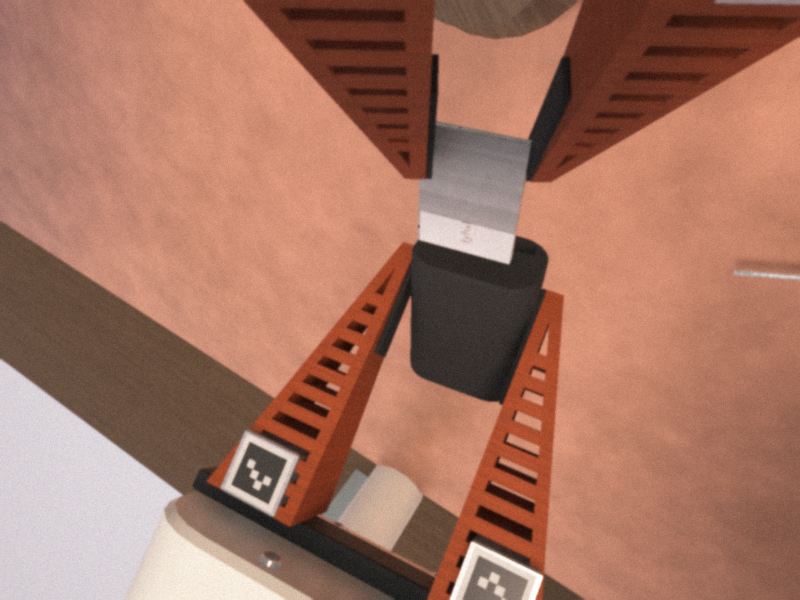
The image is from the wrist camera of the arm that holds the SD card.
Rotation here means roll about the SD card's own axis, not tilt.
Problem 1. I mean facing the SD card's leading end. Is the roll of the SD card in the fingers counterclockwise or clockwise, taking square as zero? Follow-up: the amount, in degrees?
counterclockwise, 21°

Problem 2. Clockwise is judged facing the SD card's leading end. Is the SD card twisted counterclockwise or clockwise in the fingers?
counterclockwise

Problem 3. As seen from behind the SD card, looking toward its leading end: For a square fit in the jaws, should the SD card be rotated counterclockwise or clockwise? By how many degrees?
counterclockwise, 21°

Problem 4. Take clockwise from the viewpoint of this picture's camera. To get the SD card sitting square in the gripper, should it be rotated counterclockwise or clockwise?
counterclockwise
